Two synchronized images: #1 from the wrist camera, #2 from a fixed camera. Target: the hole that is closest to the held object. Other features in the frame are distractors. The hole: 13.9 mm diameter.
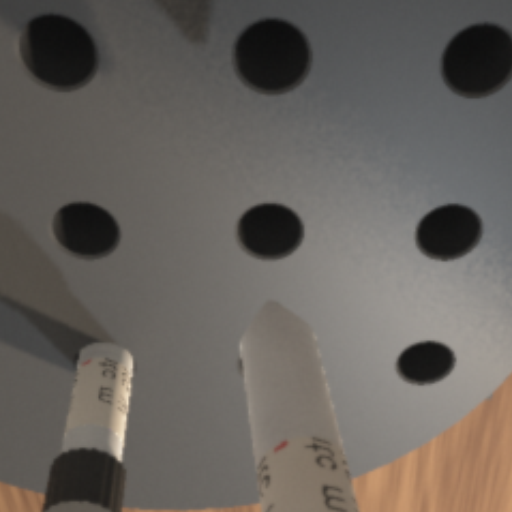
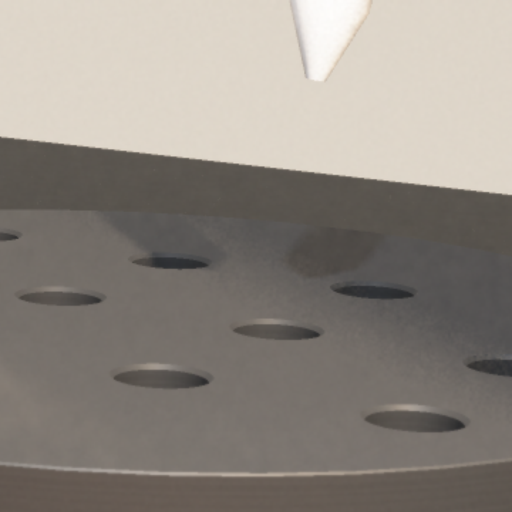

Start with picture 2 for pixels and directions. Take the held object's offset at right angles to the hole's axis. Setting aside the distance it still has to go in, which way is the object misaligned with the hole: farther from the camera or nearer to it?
Farther
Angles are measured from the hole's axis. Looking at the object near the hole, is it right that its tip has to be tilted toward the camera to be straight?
No
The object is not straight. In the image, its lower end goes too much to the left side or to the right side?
left
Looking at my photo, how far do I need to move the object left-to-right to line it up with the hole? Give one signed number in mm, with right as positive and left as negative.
-4 mm
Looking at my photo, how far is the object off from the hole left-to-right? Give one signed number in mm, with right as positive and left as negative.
+4 mm
